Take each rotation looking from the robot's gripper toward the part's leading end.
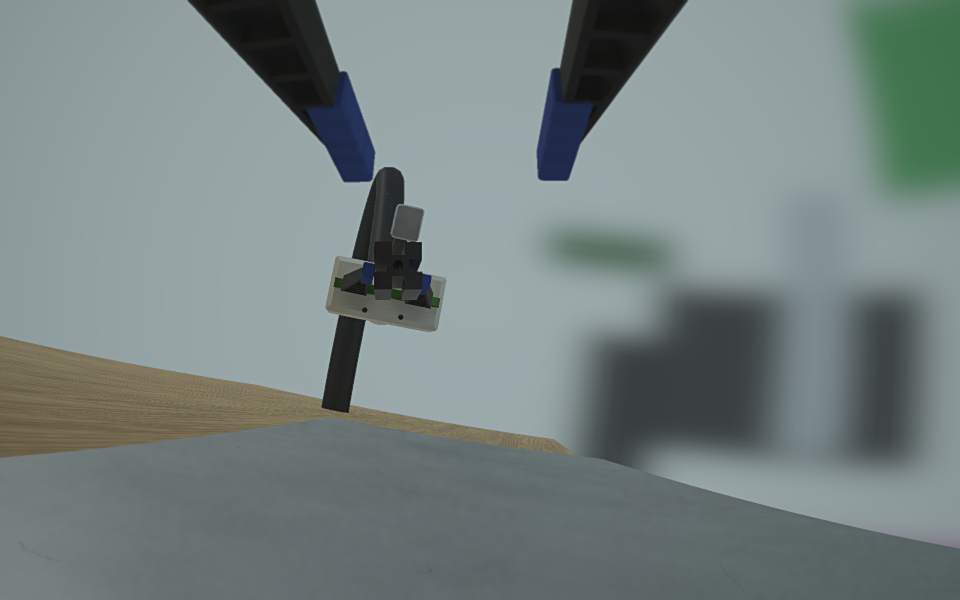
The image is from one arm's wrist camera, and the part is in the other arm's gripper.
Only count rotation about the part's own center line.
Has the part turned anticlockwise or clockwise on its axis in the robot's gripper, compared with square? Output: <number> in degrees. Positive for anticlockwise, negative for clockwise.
-11
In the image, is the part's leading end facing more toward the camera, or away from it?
Toward
